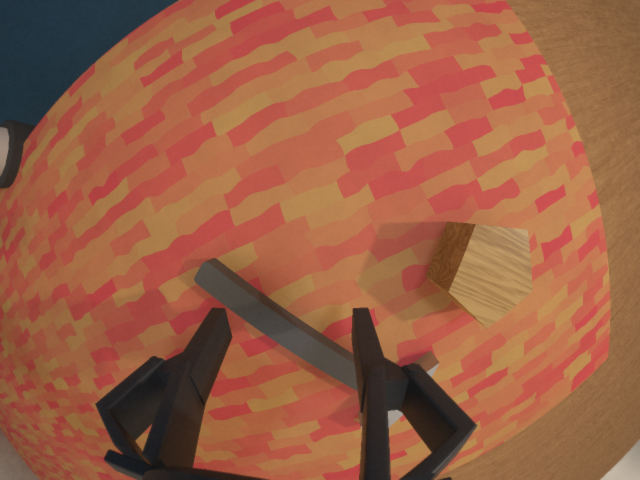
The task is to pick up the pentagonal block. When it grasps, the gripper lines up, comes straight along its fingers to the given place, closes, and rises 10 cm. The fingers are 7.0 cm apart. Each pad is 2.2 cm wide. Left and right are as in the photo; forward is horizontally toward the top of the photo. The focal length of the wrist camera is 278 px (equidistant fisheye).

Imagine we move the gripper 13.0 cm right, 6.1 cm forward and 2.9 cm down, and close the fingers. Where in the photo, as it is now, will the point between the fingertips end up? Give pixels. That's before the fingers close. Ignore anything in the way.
(484, 216)

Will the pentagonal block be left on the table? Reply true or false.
false

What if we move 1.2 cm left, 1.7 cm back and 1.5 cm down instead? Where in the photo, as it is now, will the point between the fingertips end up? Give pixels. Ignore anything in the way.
(274, 340)

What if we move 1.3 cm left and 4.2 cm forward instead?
(262, 250)

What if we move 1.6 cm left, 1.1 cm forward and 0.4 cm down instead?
(260, 303)

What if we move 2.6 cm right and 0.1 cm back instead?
(334, 327)
